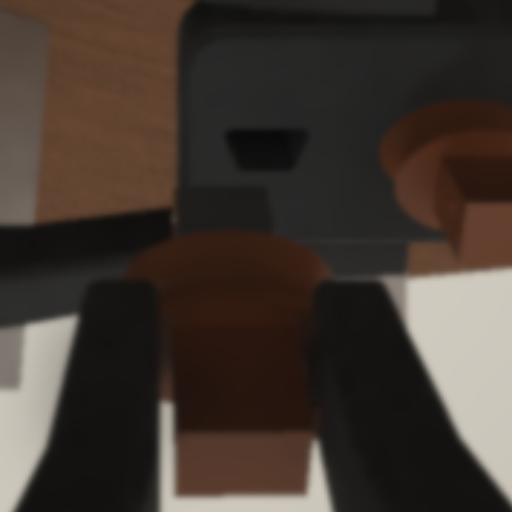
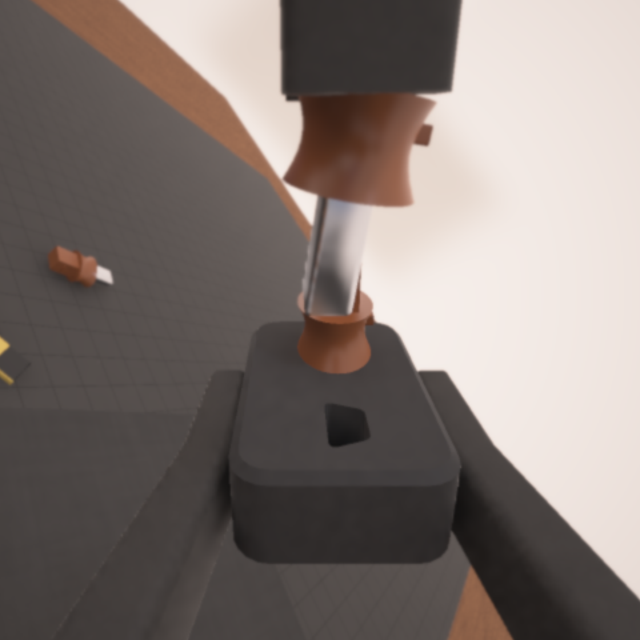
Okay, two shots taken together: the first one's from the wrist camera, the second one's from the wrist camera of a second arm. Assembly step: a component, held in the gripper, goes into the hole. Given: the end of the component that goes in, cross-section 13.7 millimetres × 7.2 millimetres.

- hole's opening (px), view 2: [347, 423]
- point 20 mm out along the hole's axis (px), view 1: [278, 206]
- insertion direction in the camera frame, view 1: [-0.01, -0.41, 0.91]
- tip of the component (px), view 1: [219, 204]
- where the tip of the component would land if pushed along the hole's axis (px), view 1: [209, 122]
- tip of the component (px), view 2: [325, 302]
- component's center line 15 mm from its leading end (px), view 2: [343, 207]
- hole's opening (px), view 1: [266, 150]
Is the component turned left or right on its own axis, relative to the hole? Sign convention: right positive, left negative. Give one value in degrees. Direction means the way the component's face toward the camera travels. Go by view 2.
0
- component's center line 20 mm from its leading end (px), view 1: [227, 298]
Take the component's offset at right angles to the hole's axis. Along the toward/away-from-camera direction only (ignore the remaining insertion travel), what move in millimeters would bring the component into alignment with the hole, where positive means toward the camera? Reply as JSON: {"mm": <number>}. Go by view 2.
{"mm": -10.3}
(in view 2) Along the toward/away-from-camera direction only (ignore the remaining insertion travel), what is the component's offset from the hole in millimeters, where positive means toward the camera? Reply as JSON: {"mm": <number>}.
{"mm": 10.3}
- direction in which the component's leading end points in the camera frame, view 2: [-0.15, 0.93, 0.34]
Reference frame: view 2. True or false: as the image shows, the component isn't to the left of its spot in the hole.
False
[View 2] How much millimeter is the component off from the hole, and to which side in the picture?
4.4 mm to the left
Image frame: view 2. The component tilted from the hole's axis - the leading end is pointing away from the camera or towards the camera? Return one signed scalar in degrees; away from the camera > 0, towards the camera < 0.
-1
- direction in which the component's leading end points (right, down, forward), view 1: [-0.02, -0.54, 0.84]
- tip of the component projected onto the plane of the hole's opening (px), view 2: [321, 456]
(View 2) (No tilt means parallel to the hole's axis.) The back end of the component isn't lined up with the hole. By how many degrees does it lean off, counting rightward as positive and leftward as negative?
+8°
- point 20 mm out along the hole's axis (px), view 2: [351, 330]
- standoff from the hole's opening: 29.2 mm
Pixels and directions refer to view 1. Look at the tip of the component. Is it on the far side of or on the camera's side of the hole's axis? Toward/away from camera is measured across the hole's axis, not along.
camera's side
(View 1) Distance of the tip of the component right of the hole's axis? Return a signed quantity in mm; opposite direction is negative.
-8.7
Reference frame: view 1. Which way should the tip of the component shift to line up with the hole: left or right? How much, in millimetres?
8.7 mm right
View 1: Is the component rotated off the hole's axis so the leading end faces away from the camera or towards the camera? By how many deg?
8 deg towards
